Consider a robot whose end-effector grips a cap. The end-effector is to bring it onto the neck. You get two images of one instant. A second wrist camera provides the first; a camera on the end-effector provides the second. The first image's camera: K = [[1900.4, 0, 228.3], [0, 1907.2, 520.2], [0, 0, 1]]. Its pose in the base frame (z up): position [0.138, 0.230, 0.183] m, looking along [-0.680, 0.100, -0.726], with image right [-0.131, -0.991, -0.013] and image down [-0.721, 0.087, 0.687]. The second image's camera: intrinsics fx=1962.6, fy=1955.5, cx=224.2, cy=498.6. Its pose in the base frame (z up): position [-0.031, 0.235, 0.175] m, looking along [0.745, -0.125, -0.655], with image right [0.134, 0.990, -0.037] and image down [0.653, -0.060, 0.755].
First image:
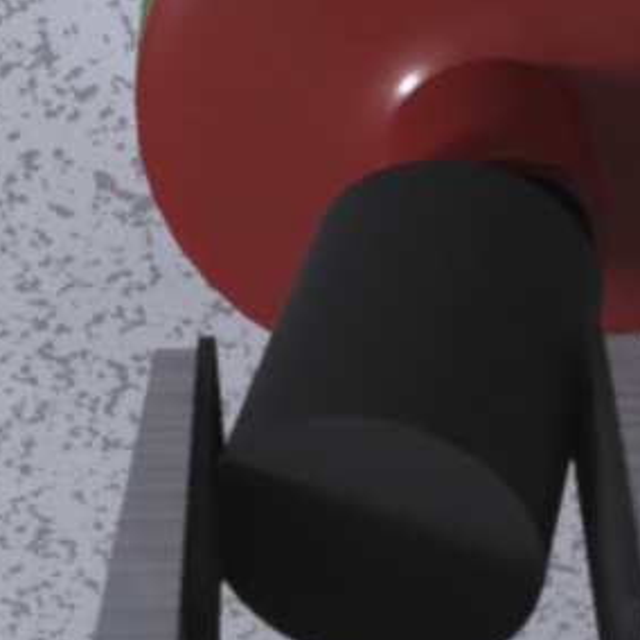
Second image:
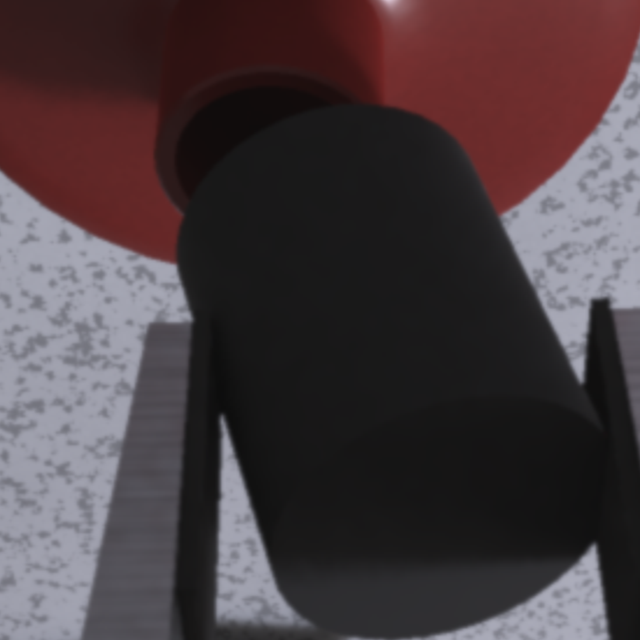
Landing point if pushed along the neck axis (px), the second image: (328, 175)
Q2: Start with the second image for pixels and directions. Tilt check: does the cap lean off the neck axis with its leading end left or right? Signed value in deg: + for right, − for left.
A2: -14.7
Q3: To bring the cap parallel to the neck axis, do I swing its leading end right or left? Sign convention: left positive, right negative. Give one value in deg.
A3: -14.7
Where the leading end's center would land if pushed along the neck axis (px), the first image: (447, 238)
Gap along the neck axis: 5.8 mm
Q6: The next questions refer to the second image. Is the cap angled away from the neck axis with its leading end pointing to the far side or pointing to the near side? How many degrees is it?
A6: 0.8 degrees to the far side
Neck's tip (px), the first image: (502, 249)
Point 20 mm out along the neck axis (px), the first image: (530, 428)
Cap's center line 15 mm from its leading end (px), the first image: (410, 422)
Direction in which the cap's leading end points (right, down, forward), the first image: [0.27, -0.67, 0.69]
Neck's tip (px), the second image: (270, 163)
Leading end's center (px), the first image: (453, 285)
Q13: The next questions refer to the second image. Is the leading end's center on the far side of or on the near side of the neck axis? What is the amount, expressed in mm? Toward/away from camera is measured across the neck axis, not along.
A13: 1.0 mm to the far side
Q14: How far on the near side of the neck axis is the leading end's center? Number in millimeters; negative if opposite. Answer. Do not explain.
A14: -1.0
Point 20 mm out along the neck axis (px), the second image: (263, 368)
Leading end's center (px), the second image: (328, 230)
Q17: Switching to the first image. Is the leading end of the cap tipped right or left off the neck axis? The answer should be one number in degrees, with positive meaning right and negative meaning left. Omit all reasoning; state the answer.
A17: 14.6
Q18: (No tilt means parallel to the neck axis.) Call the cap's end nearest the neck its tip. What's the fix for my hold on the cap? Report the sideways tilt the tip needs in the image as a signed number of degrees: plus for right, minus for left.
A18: -14.6°
